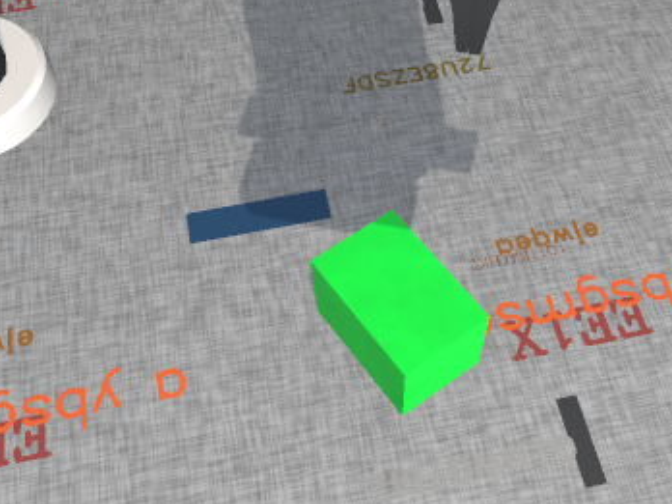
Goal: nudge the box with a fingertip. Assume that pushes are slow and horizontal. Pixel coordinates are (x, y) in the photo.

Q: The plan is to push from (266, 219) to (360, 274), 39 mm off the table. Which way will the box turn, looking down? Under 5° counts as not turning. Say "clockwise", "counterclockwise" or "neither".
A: neither
